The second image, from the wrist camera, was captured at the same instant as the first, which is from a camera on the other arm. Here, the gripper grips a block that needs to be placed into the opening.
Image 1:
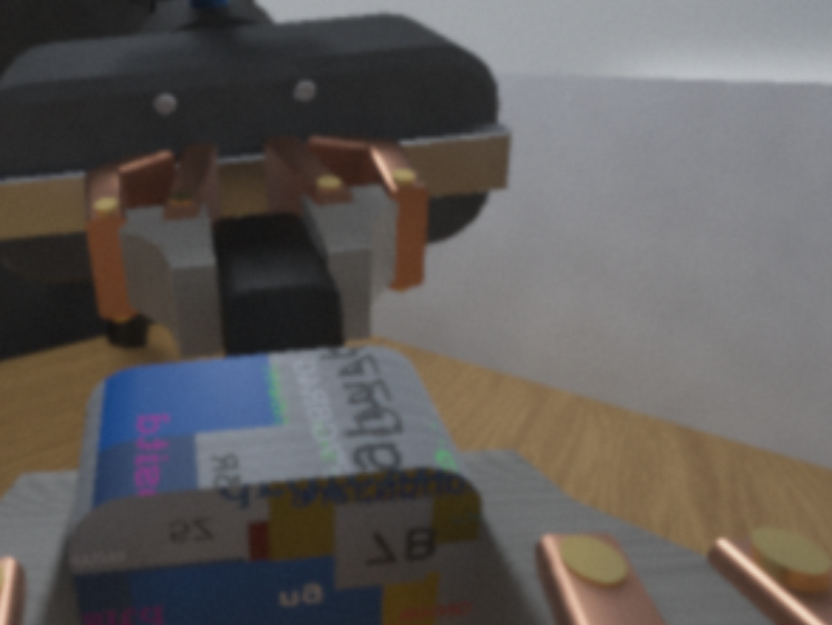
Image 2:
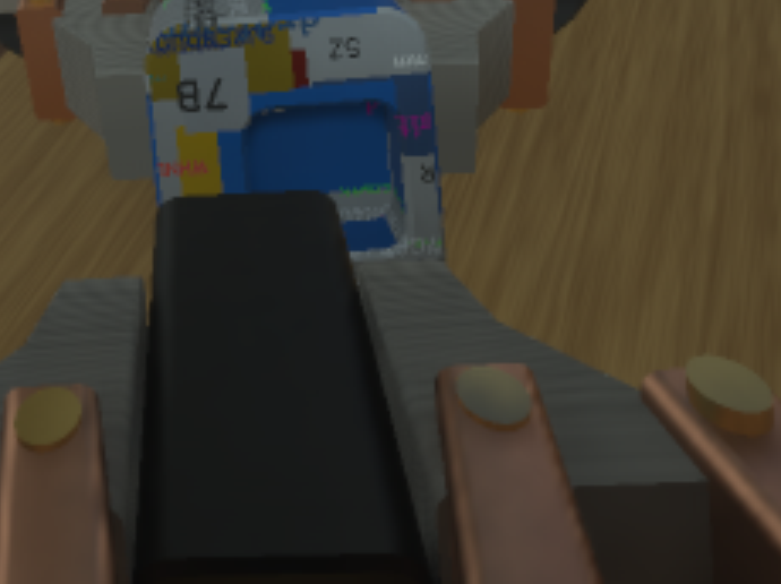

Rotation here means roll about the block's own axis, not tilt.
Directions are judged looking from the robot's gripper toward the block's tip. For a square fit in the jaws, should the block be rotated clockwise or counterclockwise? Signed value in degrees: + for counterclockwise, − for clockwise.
0
